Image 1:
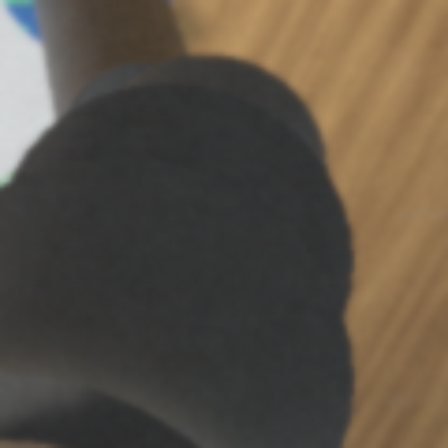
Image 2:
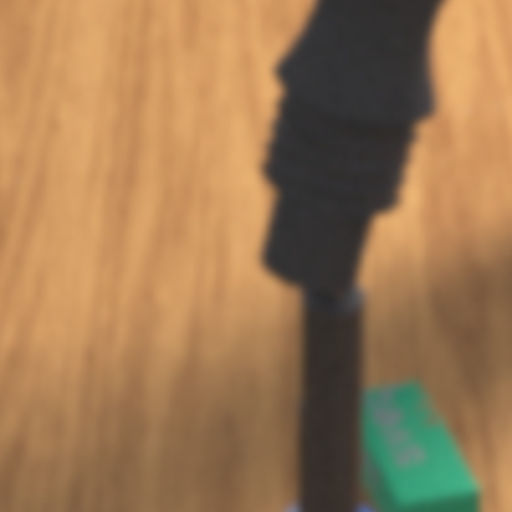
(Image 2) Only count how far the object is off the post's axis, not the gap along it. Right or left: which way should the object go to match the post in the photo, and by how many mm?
Right, 5 mm

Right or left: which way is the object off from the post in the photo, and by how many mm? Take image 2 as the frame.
Left, 5 mm

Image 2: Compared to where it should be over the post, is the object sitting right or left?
left

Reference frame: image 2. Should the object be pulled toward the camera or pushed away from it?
pushed

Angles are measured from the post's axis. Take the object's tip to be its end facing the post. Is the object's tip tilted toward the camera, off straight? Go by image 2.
Yes.

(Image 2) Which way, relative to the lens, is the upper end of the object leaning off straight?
Away from the lens

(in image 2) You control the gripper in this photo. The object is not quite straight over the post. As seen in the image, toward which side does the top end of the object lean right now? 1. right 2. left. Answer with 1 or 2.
1
